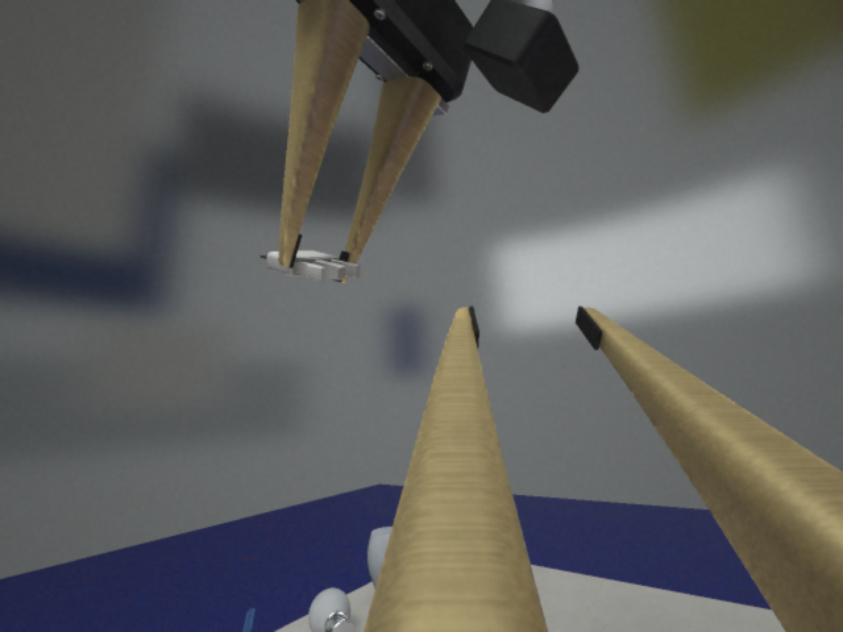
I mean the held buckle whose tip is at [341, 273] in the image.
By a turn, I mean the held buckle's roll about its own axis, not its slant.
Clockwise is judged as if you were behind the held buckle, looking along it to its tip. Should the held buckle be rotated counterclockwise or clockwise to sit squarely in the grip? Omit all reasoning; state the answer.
Counterclockwise
